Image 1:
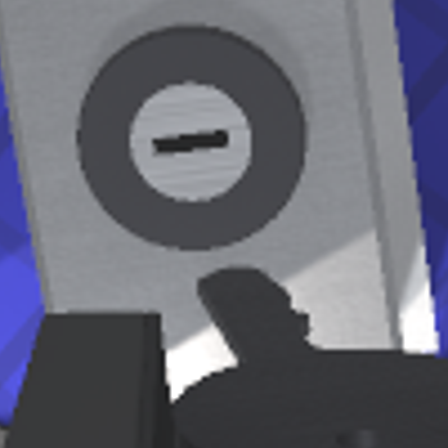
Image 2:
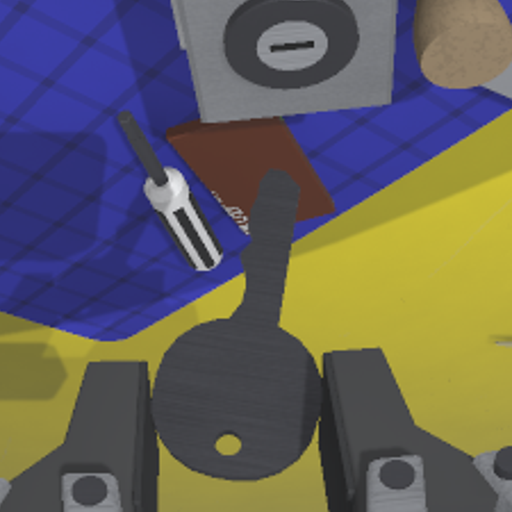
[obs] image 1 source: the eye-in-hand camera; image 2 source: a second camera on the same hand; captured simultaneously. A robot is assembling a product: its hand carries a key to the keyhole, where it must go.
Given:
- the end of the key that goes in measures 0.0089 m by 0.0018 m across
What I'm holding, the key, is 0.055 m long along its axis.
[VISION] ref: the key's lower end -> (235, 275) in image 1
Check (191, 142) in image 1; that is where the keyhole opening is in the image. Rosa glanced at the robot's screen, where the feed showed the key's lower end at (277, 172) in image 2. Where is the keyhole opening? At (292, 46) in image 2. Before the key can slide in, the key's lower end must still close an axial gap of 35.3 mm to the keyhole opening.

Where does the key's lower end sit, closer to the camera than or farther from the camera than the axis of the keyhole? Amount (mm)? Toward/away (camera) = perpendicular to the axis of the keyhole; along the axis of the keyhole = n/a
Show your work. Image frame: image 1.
Image 1: tip at (235, 275), keyhole at (191, 142)
Image 2: tip at (277, 172), keyhole at (292, 46)
Let g be the gap along the axis, d the offset away from image 1's camera, and s the offset to the right in image 1
s ≈ 7.2 mm
In image 1 it looks 12.4 mm out along the axis: 0.26 g + 0.96 d - 0.06 s = 12.4
In image 2 it looks 21.7 mm out along the axis: 0.73 g - 0.64 d - 0.23 s = 21.7
Solving: g = 35.3 mm, d = 3.8 mm
=> farther, 3.8 mm

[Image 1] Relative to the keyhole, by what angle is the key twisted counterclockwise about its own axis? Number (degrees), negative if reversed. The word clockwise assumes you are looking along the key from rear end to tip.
-5

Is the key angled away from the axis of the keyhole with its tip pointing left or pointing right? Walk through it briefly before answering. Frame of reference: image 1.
Tip at (235, 275)
30 mm back along its center line: (302, 371)
If it were straight, that would be at (225, 387)
The difference has a component of 73.8 px right
At about 11.63 px/mm, that's 73.8 / 11.63 = 6.3 mm
Its rear end leans asin(6.3 / 30) = 12° that way, so its tip points left
=> left
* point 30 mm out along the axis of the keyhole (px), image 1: (175, 213)
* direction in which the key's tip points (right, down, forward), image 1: [-0.26, -0.02, 0.97]
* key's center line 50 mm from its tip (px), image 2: (228, 446)
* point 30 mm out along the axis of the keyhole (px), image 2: (307, 163)
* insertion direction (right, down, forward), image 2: [-0.06, -0.78, 0.62]
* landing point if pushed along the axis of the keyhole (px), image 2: (262, 29)
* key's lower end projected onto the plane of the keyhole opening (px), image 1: (243, 182)
